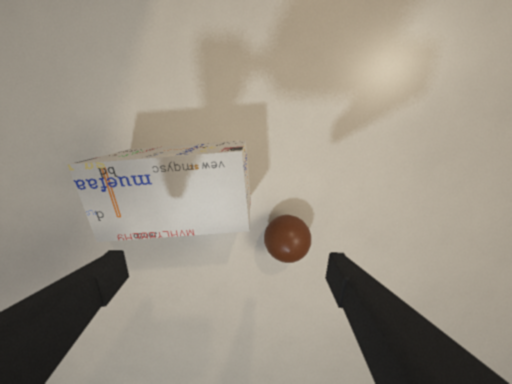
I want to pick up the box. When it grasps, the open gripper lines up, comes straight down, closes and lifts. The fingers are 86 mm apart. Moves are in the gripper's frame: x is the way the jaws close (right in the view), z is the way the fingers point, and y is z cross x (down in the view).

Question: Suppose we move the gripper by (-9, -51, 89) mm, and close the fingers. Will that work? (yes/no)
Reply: no

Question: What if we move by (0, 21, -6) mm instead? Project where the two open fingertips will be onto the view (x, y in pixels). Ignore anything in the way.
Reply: (128, 312) and (324, 314)

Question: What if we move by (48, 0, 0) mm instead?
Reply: (239, 264) and (435, 266)
